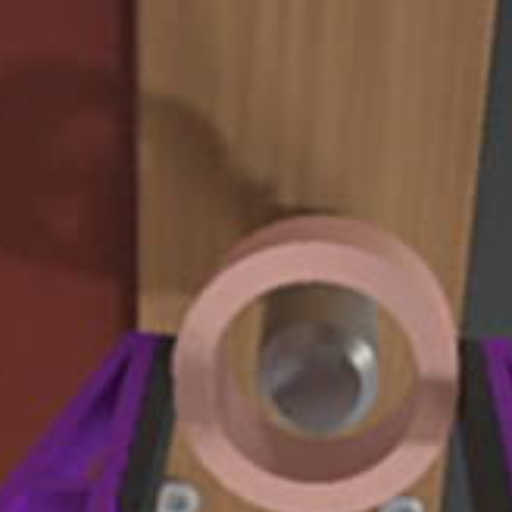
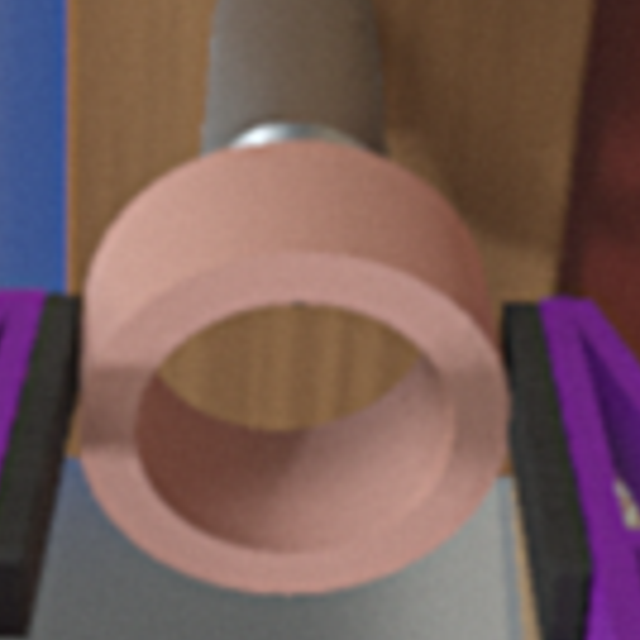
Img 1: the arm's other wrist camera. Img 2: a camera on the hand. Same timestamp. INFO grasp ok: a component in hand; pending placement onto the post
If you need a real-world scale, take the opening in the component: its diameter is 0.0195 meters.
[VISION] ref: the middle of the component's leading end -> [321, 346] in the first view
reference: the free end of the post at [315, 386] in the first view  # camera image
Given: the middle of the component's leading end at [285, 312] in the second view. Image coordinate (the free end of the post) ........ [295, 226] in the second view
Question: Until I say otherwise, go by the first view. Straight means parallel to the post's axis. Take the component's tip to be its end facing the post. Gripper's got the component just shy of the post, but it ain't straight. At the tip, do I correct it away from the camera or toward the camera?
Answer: Toward
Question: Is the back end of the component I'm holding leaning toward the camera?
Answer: Yes.
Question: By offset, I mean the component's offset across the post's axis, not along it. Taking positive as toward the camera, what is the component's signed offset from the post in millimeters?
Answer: +5 mm
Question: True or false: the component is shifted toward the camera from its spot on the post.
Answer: True
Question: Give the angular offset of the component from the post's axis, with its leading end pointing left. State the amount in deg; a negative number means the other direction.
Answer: -3
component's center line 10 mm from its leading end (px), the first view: [315, 375]
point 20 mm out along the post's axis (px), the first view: [310, 480]
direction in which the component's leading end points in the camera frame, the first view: [0.10, -0.34, 0.94]
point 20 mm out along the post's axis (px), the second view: [296, 375]
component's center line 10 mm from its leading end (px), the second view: [292, 405]
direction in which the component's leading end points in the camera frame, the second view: [-0.01, -0.63, 0.78]
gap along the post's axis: 2 mm
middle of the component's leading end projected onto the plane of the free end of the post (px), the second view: [285, 299]
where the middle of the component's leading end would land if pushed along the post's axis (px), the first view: [322, 338]
